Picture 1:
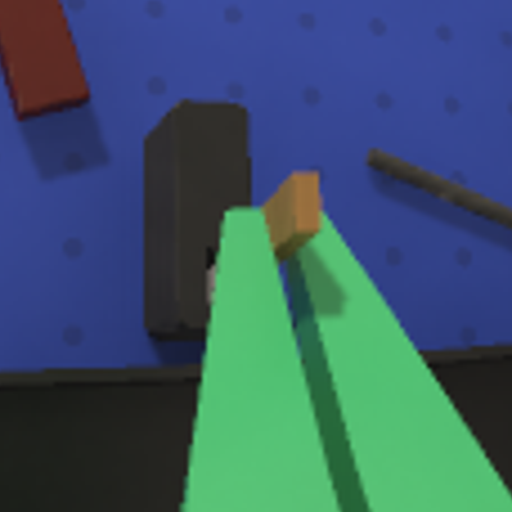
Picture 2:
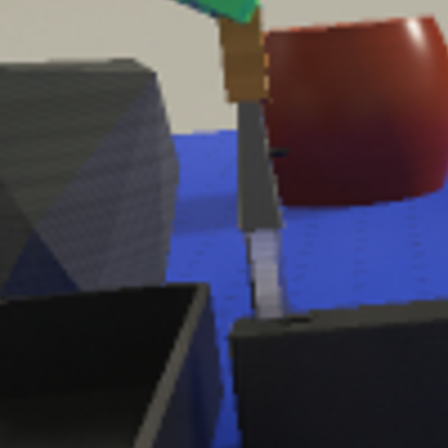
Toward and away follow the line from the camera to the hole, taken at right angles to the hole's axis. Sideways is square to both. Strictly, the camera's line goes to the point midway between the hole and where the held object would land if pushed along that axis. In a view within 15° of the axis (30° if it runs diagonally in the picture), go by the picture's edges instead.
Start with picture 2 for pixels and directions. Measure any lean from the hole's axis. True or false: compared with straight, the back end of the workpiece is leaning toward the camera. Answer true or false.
false
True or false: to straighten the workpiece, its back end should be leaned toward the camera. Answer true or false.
true
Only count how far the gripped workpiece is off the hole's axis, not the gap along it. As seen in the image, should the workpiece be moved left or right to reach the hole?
Right
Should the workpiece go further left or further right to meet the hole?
right
